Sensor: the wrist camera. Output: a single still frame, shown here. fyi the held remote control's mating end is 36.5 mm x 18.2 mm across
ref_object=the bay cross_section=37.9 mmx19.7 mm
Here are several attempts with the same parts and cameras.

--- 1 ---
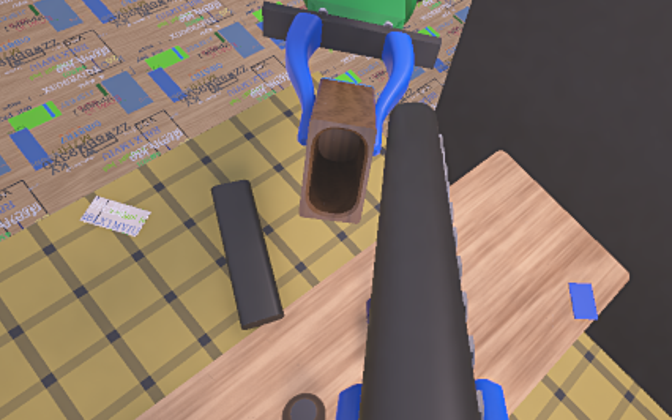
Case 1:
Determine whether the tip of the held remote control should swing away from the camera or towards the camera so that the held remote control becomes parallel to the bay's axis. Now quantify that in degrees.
Towards, 1°

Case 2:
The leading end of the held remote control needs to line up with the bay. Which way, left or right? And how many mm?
Left, 30.3 mm

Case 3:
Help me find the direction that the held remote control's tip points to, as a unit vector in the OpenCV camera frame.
[-0.04, -0.47, 0.88]

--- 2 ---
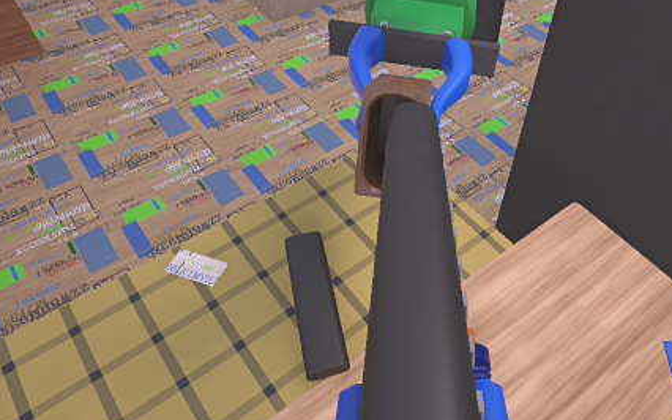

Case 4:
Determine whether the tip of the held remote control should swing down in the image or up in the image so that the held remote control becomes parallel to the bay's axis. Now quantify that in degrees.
Down, 10°

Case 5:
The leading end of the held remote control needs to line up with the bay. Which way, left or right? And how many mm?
Left, 8.9 mm

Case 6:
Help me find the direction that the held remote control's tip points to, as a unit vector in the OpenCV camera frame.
[-0.04, -0.47, 0.88]

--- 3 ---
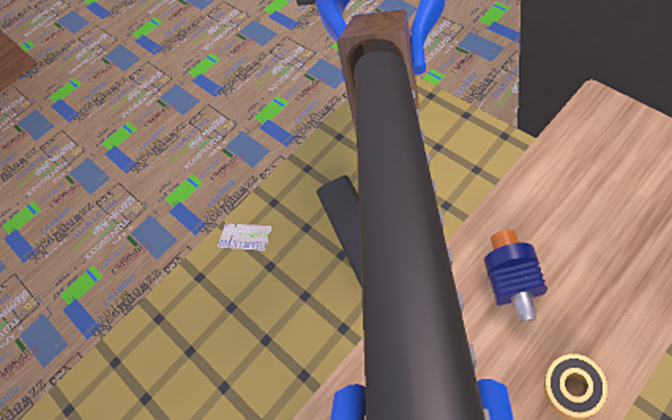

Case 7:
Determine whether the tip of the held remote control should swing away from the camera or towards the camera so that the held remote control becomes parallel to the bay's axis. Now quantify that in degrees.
Away, 9°

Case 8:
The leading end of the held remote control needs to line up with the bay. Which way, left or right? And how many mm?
Left, 0.8 mm

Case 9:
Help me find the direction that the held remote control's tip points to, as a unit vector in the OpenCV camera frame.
[-0.14, -0.62, 0.78]

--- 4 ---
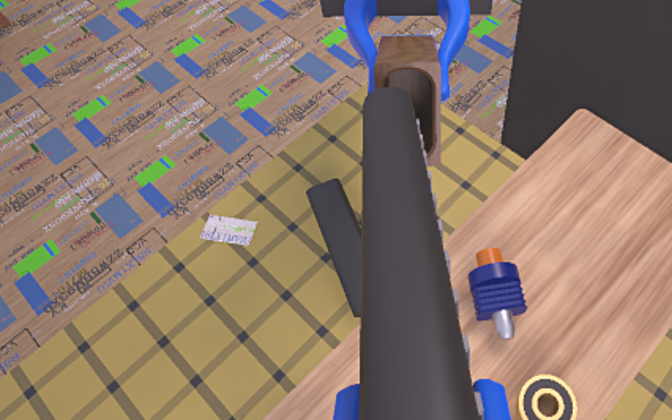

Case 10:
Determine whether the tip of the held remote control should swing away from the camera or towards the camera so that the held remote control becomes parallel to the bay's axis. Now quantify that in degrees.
Away, 3°

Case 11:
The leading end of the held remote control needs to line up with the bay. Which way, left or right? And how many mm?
Right, 6.7 mm

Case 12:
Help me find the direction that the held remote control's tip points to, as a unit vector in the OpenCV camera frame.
[-0.11, -0.51, 0.85]

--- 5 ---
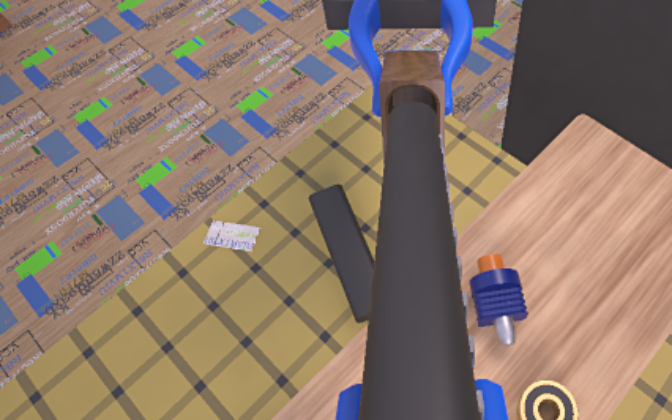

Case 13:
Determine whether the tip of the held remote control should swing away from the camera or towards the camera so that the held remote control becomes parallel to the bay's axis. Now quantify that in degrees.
0°

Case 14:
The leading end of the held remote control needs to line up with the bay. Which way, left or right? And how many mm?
0.0 mm

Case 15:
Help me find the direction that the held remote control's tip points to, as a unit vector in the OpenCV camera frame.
[-0.04, -0.47, 0.88]
